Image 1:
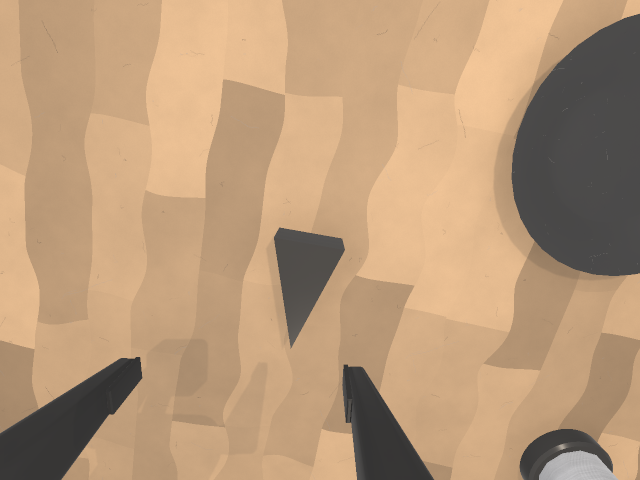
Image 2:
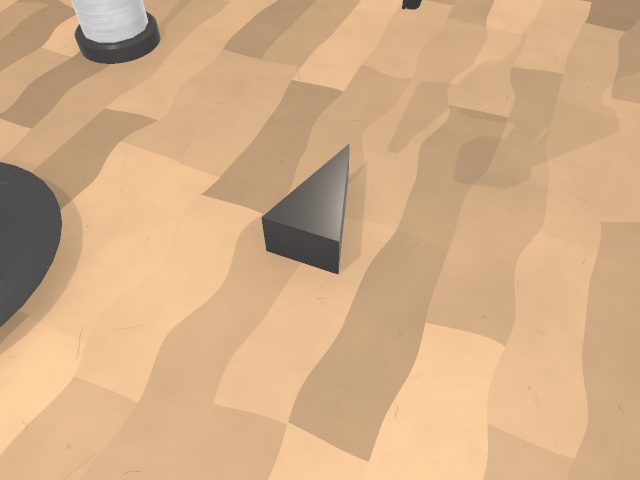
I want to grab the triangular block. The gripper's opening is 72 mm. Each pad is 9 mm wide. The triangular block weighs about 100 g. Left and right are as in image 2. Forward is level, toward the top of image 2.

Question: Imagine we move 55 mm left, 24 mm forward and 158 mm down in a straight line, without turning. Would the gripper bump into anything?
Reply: No.
